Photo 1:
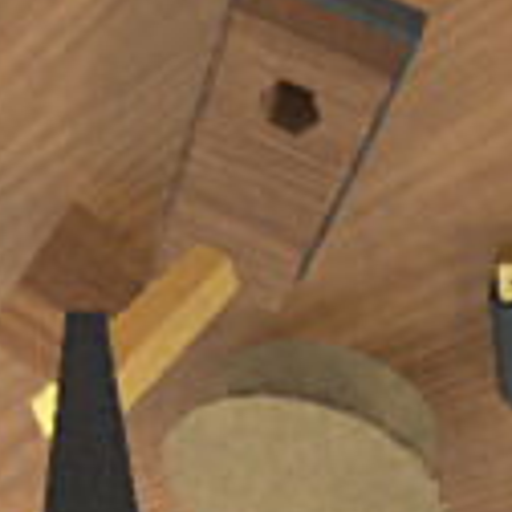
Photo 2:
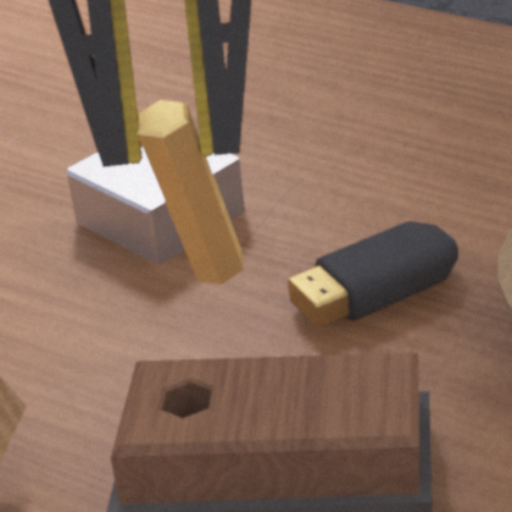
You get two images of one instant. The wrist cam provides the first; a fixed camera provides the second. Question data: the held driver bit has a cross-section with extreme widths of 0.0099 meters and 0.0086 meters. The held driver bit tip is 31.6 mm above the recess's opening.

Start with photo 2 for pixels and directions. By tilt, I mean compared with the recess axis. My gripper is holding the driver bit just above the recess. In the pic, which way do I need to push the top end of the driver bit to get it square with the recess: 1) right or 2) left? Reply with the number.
1

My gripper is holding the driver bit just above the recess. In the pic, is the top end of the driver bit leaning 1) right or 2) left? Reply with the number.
2

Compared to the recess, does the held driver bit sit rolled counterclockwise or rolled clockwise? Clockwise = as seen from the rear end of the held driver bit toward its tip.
counterclockwise

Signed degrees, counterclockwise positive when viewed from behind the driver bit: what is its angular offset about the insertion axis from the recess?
+9

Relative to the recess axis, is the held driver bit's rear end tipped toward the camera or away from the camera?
toward
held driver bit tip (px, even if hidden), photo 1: (209, 272)
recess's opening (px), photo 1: (288, 109)
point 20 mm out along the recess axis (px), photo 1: (254, 178)
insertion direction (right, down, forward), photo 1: [0.42, -0.71, 0.57]
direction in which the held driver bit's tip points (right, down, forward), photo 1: [0.56, -0.53, 0.64]
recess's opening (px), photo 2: (186, 397)
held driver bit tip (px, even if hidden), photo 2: (220, 267)
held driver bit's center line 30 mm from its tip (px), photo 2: (174, 149)
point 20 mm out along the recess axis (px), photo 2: (174, 317)
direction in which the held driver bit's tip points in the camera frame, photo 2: [0.13, 0.73, 0.67]
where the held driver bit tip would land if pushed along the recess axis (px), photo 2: (237, 397)
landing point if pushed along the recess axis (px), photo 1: (267, 153)

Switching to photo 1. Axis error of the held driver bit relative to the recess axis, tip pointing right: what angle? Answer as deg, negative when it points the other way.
+11

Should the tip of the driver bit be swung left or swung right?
It should be swung left.
